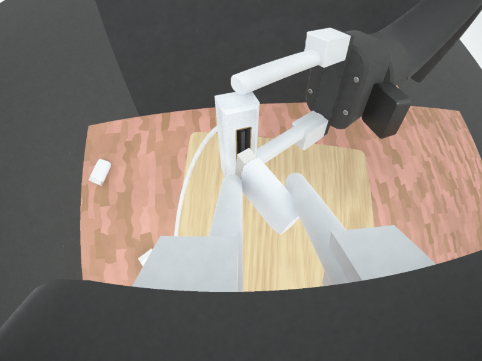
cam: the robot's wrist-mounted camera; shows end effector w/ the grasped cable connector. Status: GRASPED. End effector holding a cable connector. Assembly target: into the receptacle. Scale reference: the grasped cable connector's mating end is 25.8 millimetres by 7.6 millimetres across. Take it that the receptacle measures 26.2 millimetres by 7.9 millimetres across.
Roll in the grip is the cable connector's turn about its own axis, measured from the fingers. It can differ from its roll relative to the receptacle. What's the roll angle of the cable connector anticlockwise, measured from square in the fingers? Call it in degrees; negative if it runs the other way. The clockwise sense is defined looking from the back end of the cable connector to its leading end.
-7
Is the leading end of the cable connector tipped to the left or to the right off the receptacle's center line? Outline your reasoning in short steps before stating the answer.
Leading end at (240, 164)
30 mm back along its center line: (276, 207)
If it were straight, that would be at (260, 210)
The difference has a component of 16.2 px to the right
At about 2.06 px/mm, that's 16.2 / 2.06 = 7.9 mm
Its back end leans asin(7.9 / 30) = 15° that way, so its leading end points to the left
=> Left
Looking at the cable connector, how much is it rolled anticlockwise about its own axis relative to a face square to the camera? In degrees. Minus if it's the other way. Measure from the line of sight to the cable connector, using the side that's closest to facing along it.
-24
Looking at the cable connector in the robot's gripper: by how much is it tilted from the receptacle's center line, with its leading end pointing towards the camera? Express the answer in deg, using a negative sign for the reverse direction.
+15
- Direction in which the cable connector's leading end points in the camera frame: [-0.59, -0.73, 0.34]
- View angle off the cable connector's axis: 67°
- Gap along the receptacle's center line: 13.6 mm
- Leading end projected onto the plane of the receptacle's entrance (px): (233, 147)
